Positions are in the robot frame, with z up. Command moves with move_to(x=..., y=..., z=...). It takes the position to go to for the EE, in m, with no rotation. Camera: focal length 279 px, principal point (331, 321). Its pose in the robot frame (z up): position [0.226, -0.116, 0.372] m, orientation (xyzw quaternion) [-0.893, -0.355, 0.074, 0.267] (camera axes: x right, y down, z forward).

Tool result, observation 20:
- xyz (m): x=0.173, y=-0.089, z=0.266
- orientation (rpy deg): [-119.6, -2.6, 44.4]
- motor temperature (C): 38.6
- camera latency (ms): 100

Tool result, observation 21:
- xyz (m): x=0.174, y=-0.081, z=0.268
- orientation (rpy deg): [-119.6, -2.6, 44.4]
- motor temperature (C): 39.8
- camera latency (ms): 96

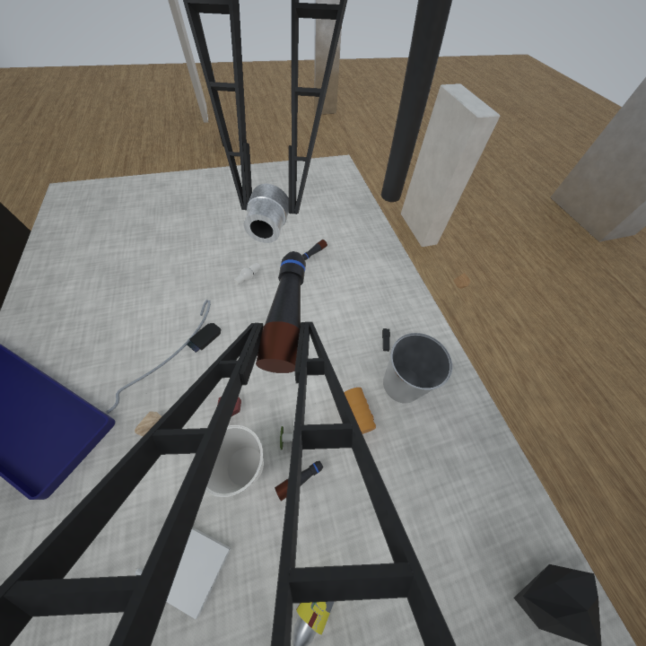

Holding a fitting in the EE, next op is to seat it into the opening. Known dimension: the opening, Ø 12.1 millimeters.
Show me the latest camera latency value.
96 ms

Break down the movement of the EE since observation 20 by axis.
x=0.001, y=0.008, z=0.002

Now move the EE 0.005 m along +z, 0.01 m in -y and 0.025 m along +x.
move_to(x=0.199, y=-0.091, z=0.273)

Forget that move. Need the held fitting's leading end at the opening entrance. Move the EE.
move_to(x=0.144, y=-0.077, z=0.264)
